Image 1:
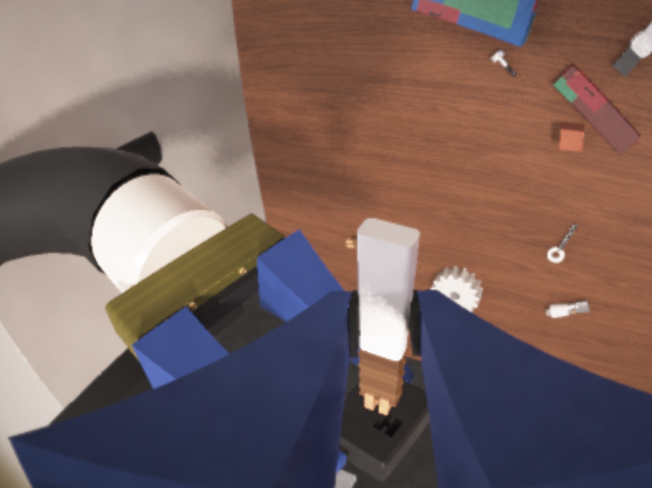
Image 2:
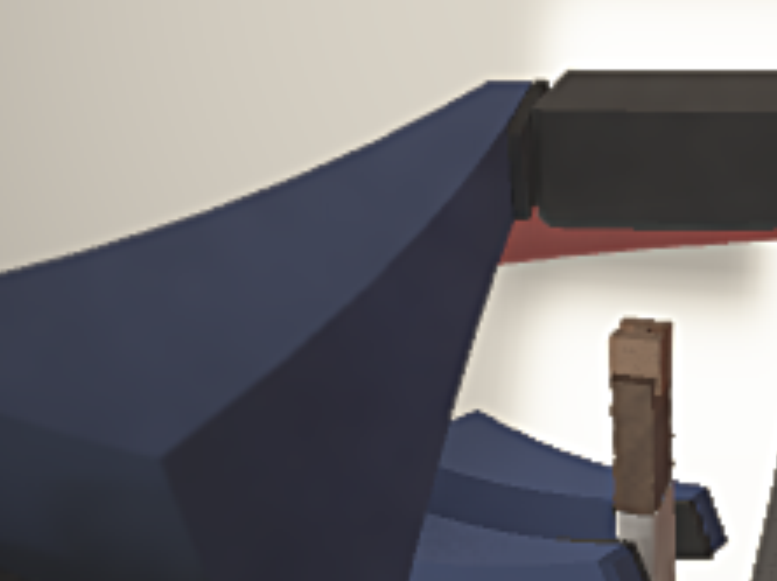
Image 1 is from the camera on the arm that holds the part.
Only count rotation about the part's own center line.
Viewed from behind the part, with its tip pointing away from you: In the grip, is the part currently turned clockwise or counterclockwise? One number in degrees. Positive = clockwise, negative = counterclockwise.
22
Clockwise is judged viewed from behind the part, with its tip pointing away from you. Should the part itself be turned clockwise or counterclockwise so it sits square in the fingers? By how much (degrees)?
22 degrees counterclockwise
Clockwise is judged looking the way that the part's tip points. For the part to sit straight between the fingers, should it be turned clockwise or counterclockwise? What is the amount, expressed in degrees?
22 degrees counterclockwise
